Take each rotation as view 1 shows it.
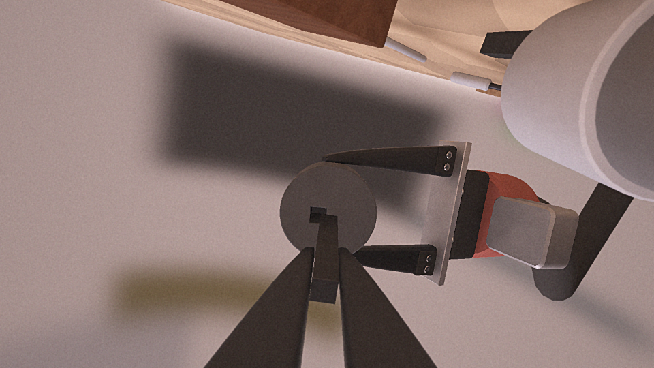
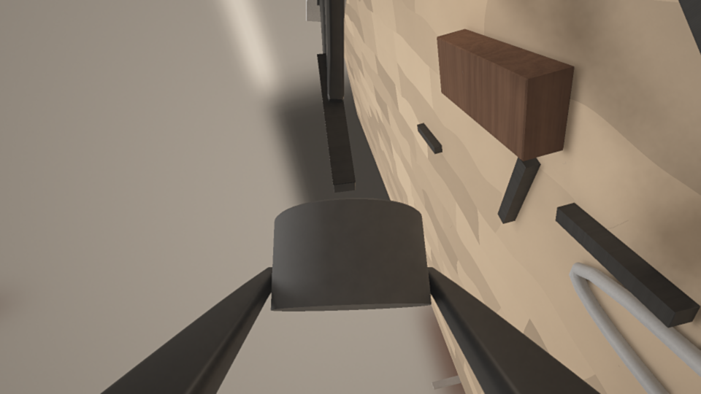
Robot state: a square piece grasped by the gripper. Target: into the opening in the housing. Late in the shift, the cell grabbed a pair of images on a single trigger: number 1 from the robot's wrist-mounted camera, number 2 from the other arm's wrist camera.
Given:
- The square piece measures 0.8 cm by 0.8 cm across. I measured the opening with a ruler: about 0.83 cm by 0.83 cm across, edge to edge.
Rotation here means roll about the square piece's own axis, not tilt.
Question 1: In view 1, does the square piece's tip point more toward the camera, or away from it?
away
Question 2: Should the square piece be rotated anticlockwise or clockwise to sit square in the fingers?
anticlockwise
